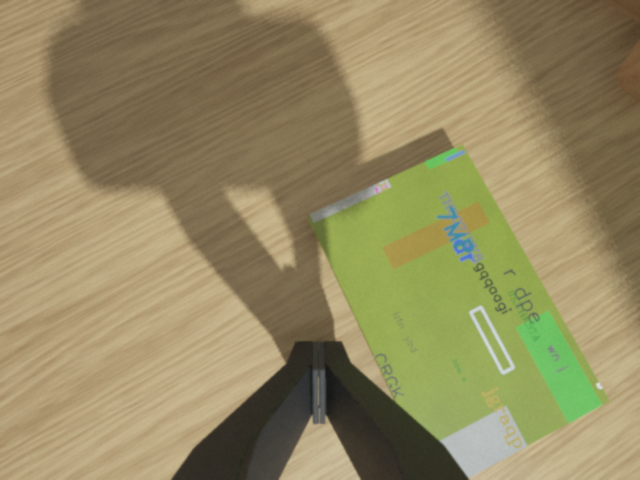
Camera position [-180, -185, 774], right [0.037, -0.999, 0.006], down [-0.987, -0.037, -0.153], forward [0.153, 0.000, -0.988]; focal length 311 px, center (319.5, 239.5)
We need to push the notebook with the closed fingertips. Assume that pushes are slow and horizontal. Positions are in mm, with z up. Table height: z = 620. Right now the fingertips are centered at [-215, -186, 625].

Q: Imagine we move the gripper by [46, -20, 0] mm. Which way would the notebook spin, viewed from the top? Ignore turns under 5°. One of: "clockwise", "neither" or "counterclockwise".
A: clockwise

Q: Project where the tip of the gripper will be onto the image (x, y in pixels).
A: [364, 265]
